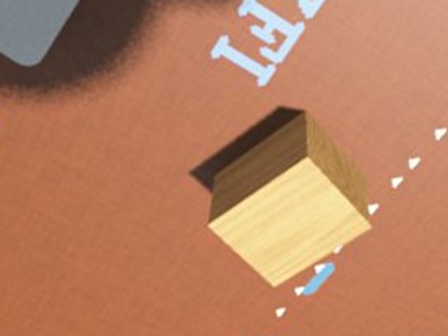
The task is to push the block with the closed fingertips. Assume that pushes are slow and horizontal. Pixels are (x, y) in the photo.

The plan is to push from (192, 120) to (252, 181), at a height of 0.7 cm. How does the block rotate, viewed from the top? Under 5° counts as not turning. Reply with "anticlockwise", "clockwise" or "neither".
anticlockwise
